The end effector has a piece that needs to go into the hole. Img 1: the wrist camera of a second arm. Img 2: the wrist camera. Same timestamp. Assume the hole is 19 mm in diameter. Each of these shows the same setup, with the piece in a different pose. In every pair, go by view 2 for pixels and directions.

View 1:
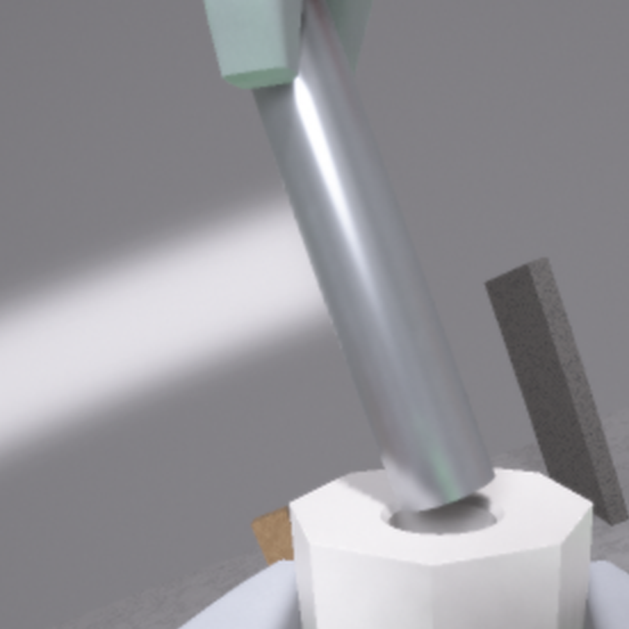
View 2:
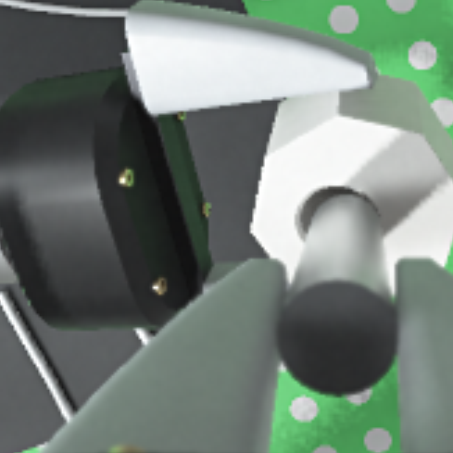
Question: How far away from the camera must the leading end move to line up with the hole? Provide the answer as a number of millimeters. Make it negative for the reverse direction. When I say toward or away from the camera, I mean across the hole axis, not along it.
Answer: 0

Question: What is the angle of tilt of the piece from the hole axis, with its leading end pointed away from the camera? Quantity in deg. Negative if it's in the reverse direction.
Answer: 20

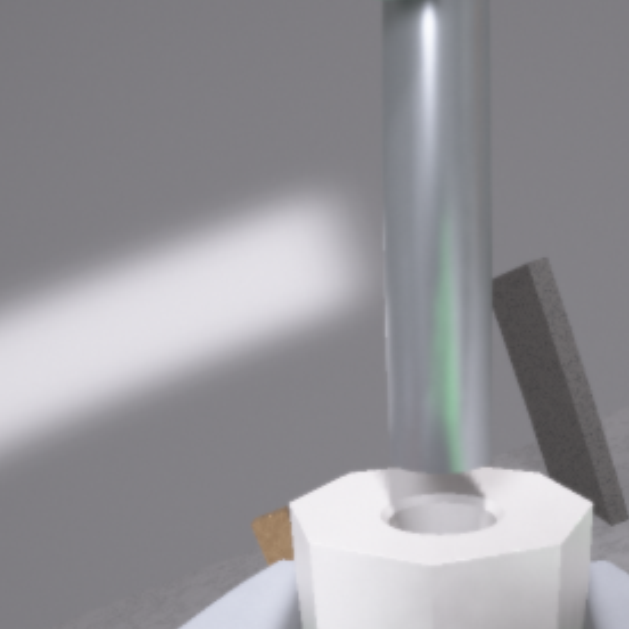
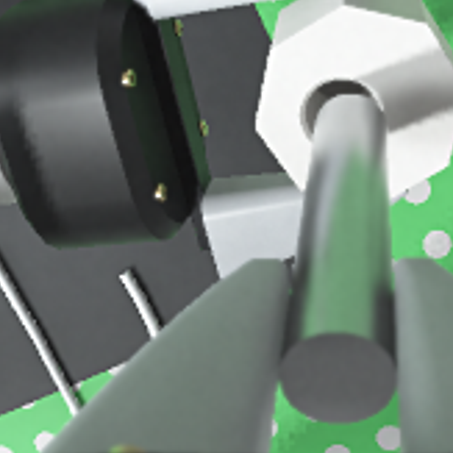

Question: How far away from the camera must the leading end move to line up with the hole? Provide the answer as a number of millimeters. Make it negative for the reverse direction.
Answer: 0

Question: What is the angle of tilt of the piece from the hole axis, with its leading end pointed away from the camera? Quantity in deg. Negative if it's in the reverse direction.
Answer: 0

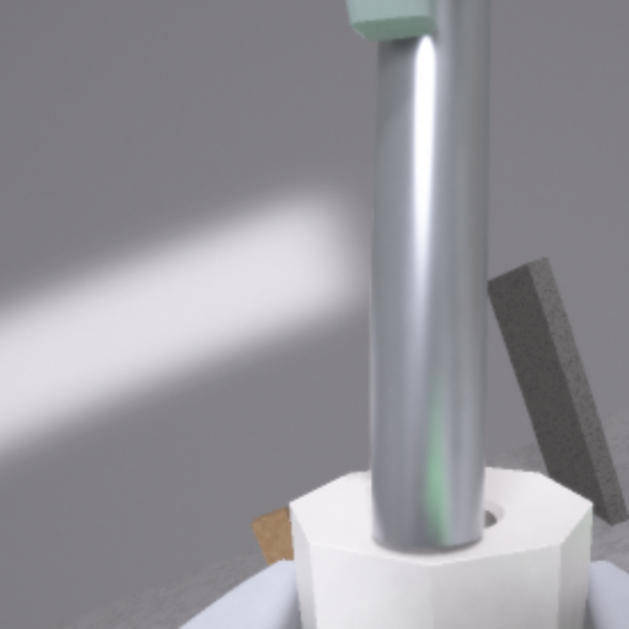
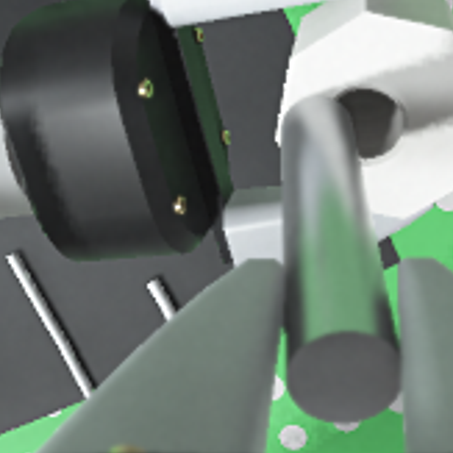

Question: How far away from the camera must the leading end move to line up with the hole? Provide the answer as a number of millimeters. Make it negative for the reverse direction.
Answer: -1

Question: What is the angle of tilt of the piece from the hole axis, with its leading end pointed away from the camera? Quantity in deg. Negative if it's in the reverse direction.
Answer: 1

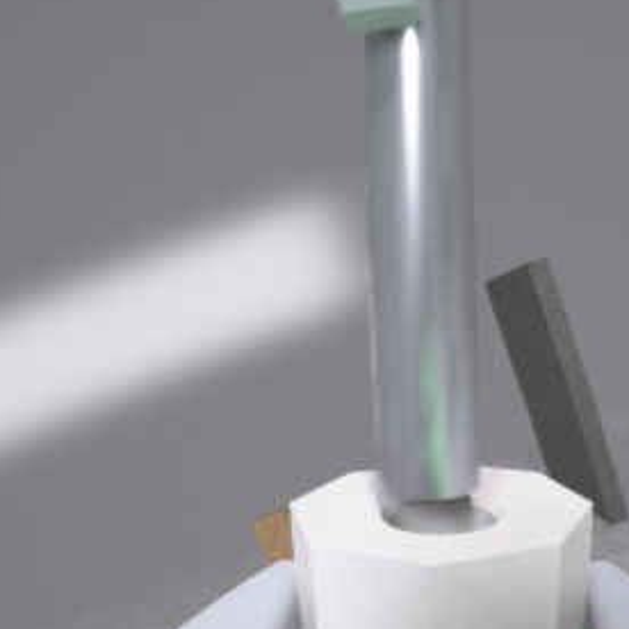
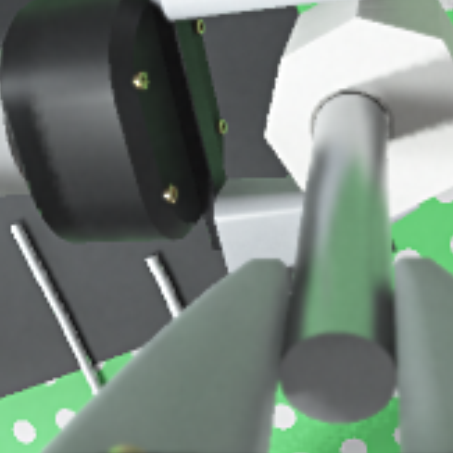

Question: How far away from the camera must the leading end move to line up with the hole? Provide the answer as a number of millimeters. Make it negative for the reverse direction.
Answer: 2

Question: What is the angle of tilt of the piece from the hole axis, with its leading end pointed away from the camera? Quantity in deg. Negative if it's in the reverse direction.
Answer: 2
